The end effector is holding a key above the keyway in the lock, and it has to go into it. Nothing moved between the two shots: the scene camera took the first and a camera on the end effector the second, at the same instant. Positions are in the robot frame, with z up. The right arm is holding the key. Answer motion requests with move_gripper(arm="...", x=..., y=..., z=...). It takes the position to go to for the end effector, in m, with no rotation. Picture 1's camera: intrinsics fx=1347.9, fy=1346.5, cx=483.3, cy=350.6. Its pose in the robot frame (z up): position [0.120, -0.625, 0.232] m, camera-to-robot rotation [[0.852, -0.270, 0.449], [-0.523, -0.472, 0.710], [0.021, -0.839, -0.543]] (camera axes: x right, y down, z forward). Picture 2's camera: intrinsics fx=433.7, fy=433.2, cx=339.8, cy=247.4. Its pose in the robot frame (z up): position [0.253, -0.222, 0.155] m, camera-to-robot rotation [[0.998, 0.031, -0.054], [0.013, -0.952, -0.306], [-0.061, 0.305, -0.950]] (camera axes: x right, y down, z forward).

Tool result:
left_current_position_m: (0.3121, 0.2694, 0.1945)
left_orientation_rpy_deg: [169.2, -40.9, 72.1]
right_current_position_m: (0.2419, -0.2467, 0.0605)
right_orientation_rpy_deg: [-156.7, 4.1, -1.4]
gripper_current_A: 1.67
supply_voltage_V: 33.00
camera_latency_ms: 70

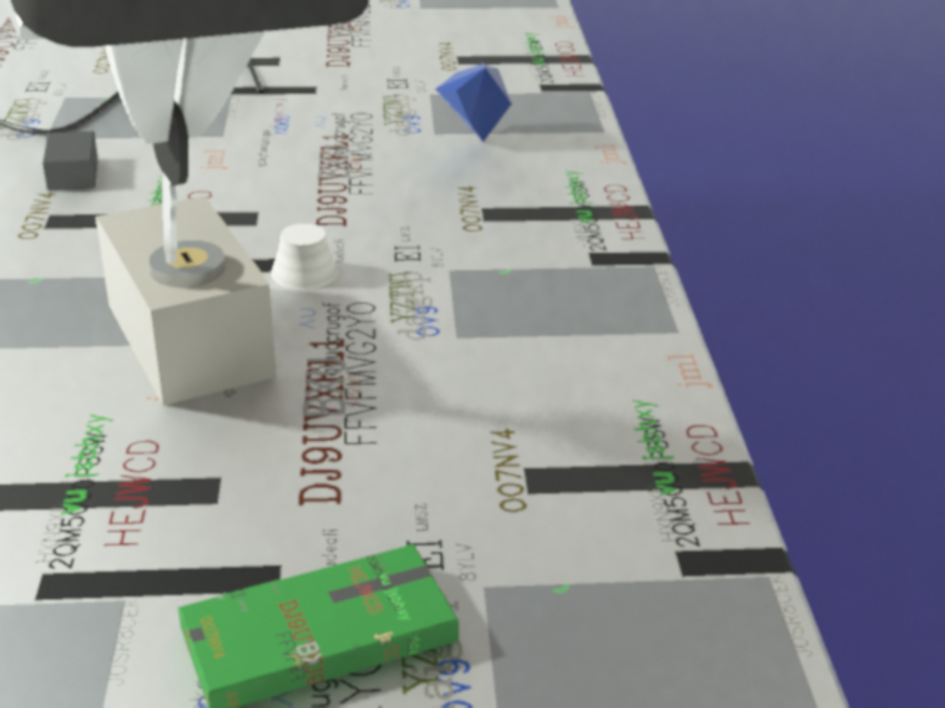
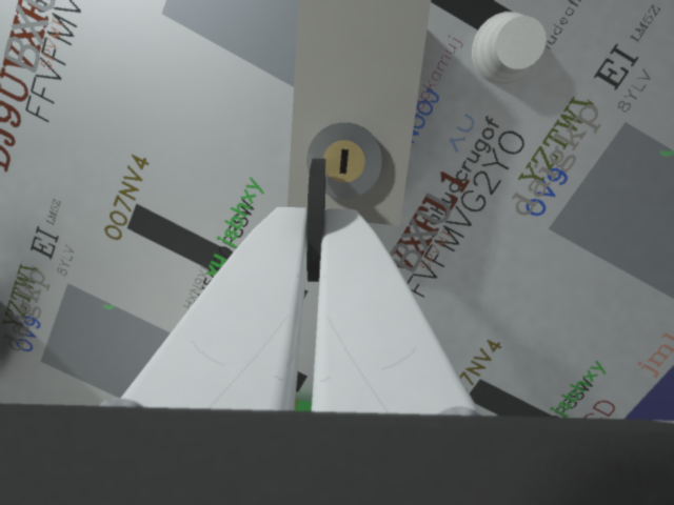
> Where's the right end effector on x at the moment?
0.2419
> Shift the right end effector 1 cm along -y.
move_gripper(arm="right", x=0.2419, y=-0.2567, z=0.0605)
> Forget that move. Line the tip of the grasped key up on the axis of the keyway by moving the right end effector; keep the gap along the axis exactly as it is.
move_gripper(arm="right", x=0.2486, y=-0.2429, z=0.0605)
